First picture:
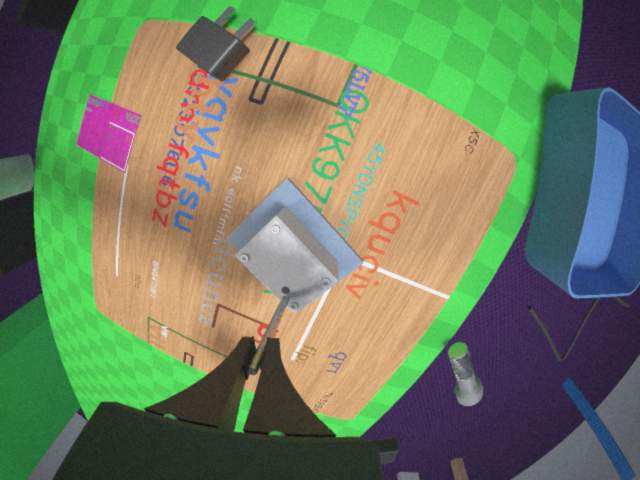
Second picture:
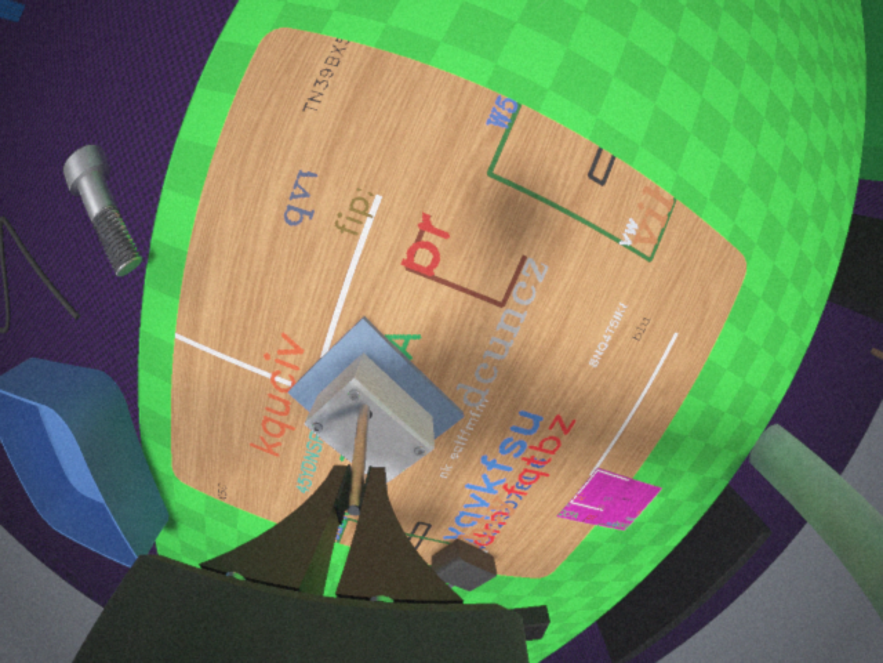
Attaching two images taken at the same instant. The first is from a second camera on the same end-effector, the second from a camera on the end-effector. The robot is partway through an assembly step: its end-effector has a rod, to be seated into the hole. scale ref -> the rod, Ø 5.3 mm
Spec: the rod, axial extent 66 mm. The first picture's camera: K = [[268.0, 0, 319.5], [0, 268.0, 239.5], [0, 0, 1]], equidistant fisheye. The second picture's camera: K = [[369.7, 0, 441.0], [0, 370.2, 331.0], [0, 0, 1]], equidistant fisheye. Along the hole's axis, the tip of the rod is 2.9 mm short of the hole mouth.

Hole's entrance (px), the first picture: (285,290)
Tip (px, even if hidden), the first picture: (285,299)
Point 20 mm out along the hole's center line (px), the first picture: (279,306)
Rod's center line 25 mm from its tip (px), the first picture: (275,321)
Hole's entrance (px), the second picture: (366,414)
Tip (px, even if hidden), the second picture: (364,408)
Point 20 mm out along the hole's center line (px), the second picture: (361,438)
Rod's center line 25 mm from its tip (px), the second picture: (361,439)
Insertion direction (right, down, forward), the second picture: [-0.06, -0.32, 0.94]
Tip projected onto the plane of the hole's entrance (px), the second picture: (365,405)
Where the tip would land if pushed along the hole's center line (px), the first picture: (286,296)
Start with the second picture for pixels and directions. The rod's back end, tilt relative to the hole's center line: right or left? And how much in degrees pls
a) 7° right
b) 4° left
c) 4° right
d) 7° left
c
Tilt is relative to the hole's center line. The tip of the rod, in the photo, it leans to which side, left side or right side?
left
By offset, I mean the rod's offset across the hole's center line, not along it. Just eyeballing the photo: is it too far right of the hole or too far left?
It's too far left.
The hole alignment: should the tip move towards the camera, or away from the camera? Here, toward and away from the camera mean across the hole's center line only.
Away
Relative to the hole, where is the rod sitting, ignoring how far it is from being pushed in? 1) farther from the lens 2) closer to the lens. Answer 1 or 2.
2
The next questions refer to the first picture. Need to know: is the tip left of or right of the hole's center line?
Right
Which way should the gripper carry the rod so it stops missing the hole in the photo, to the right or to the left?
It should carry it to the left.
